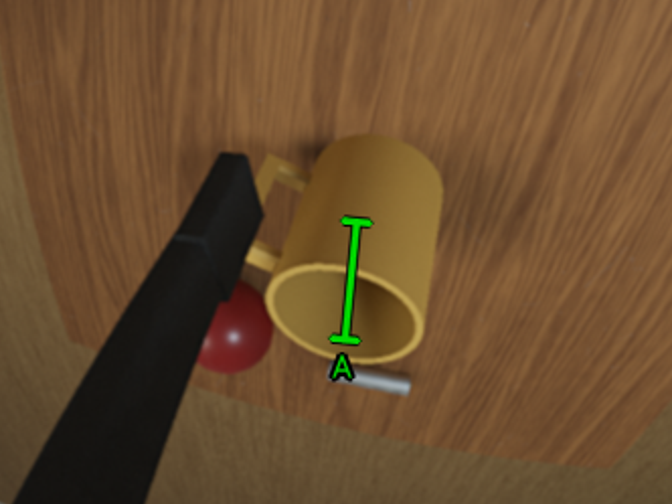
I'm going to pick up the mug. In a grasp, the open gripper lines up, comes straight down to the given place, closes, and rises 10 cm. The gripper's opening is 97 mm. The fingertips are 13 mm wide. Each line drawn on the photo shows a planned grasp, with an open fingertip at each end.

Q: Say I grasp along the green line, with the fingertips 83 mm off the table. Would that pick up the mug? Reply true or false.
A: true
